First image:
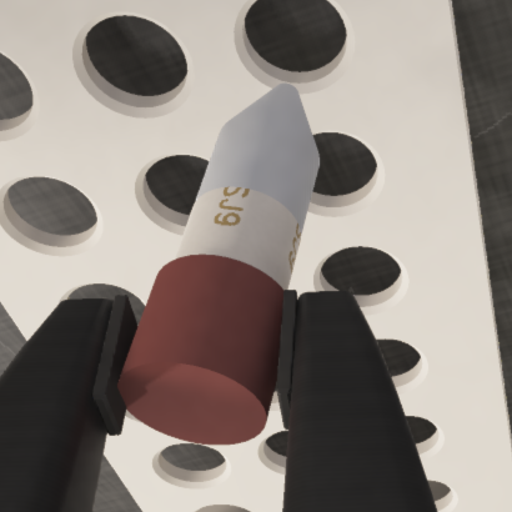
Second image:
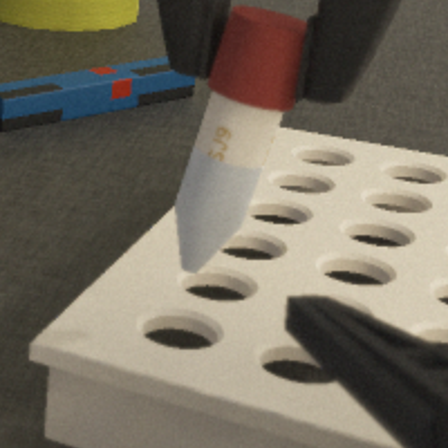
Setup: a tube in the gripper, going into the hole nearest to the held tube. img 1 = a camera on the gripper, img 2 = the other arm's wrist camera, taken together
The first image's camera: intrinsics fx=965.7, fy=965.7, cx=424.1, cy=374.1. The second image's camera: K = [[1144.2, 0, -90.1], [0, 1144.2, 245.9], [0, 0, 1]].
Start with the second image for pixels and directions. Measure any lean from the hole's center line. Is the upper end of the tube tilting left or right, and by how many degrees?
Right, 11 degrees
